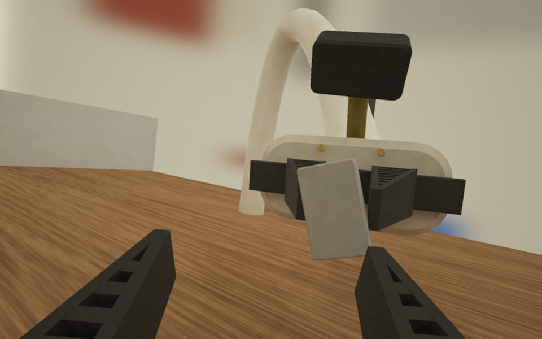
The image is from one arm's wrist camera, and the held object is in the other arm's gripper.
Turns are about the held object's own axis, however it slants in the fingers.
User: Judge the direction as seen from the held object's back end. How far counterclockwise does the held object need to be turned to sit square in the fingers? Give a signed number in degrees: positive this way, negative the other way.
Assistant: 15

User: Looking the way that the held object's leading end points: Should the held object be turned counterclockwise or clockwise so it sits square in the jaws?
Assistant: counterclockwise

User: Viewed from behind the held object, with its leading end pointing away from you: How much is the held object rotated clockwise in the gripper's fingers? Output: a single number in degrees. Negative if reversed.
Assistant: 15
